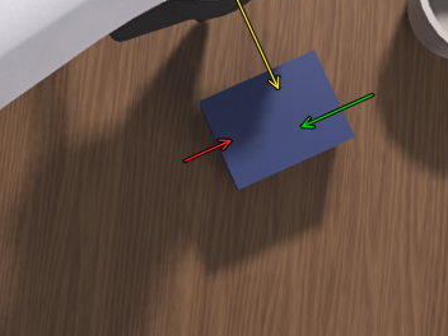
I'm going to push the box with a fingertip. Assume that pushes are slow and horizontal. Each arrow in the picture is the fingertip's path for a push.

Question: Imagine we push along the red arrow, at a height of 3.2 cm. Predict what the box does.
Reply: It slides along with almost no turn.
